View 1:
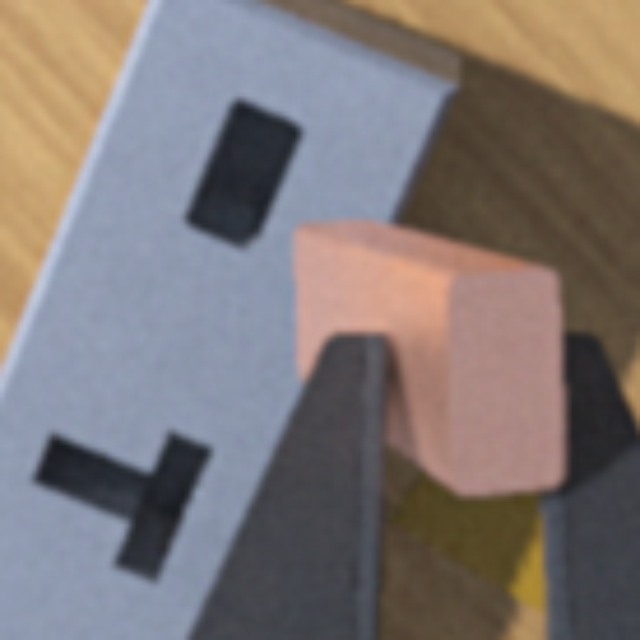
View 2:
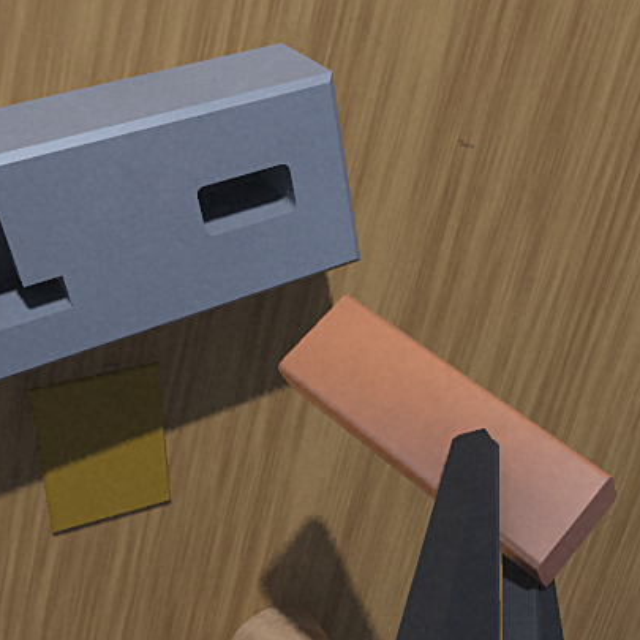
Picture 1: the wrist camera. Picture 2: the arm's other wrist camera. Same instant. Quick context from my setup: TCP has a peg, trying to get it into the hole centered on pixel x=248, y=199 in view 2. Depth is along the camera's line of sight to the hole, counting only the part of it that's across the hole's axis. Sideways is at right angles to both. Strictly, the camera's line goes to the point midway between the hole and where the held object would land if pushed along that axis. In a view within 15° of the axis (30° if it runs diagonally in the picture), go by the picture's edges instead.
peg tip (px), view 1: (338, 301)
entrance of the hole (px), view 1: (243, 175)
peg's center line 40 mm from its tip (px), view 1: (483, 370)
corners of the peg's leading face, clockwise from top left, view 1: (294, 223), (378, 218), (382, 378), (298, 385)
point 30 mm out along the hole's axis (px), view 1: (196, 257)
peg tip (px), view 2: (321, 342)
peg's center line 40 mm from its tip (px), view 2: (548, 509)
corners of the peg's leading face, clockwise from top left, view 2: (347, 291), (364, 319), (295, 392), (275, 366)
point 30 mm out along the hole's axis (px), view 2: (332, 278)
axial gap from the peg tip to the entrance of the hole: 23.5 mm
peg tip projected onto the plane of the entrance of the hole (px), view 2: (259, 276)
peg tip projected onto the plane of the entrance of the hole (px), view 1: (357, 231)
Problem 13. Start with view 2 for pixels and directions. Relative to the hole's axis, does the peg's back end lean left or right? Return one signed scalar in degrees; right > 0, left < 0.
17
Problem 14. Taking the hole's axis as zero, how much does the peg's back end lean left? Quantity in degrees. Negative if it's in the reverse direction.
-17
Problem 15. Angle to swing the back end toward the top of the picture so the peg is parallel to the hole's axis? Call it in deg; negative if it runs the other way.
11
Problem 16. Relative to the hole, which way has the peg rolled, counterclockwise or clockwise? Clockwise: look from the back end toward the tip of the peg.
counterclockwise
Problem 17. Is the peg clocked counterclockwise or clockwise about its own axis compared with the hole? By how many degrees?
counterclockwise, 23°
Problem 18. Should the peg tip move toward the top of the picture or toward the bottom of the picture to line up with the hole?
up
